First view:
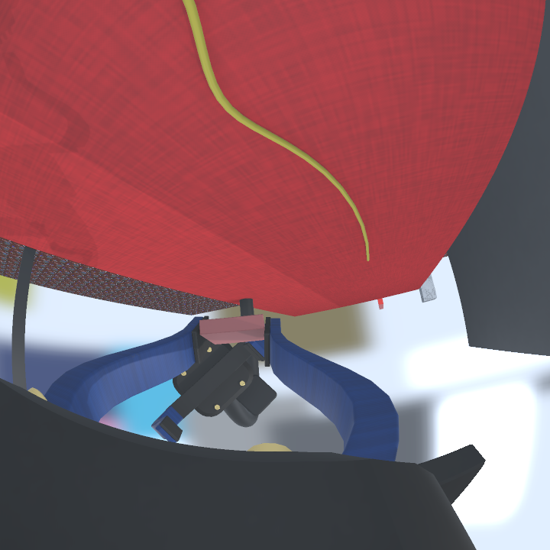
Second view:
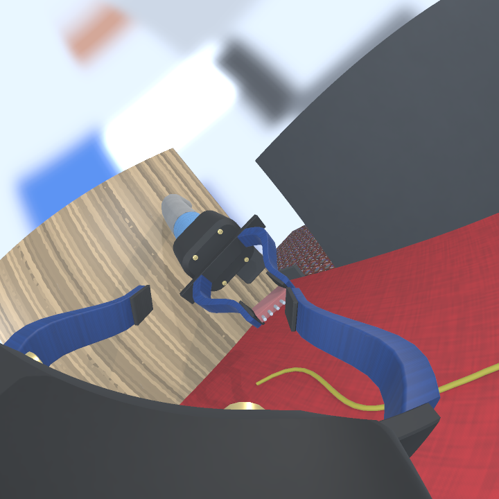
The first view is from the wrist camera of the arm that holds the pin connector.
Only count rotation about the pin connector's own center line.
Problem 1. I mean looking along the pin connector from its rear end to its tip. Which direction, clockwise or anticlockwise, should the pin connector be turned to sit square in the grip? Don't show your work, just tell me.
Clockwise
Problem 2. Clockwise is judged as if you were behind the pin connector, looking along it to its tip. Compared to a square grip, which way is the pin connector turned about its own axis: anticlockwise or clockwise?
Anticlockwise
